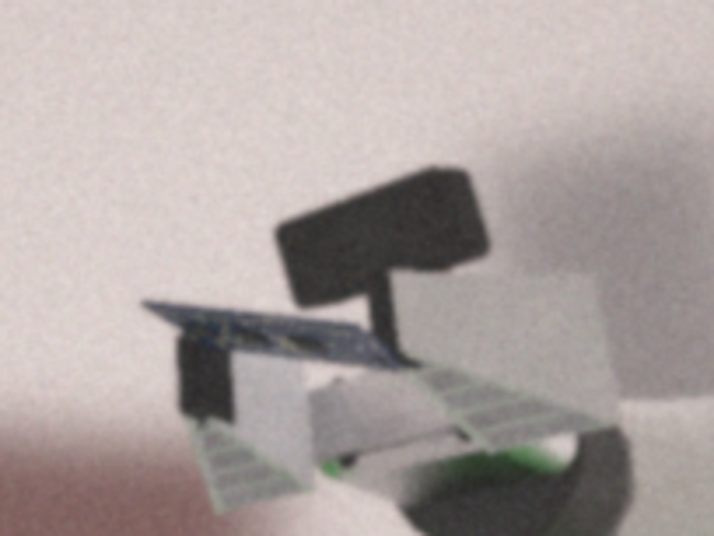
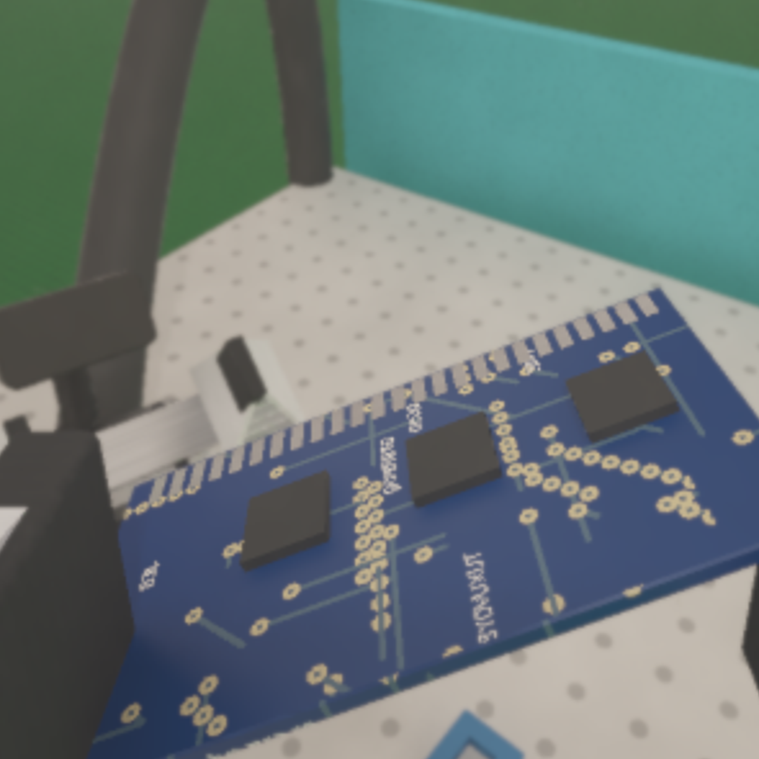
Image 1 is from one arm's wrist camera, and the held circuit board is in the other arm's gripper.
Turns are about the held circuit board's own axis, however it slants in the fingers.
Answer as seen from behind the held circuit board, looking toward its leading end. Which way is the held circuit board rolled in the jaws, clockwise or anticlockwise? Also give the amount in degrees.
21° anticlockwise

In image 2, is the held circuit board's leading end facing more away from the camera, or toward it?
away

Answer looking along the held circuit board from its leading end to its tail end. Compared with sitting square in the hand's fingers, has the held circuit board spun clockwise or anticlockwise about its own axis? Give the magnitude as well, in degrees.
21° clockwise

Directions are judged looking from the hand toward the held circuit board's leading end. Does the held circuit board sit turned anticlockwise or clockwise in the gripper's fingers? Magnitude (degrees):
21° anticlockwise
